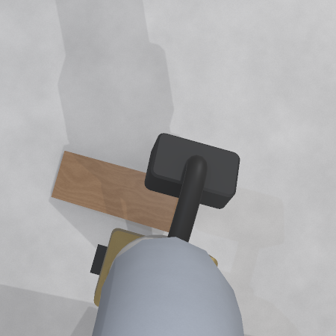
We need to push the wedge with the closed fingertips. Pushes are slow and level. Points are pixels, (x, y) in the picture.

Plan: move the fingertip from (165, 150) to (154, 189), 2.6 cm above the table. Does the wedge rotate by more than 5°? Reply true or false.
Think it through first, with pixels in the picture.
In the picture, it goes mostly down.
The center of mass is at (131, 194).
The push's line passes right of the center of mass.
Pushing down, right of the center of mass, turns it clockwise.
Answer: true
